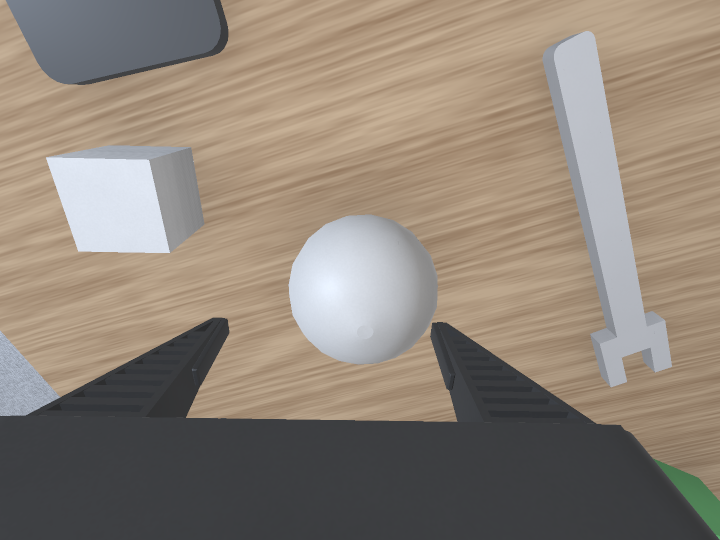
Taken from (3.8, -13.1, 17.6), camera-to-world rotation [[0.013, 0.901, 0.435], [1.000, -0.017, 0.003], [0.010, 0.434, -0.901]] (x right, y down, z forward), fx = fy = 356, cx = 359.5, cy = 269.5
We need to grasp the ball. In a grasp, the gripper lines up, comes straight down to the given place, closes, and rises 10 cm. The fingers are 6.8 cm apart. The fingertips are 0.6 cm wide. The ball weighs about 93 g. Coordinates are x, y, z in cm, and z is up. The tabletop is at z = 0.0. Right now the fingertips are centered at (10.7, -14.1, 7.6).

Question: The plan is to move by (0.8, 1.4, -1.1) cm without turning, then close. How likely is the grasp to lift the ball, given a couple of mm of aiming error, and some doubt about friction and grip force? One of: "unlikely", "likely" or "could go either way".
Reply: unlikely
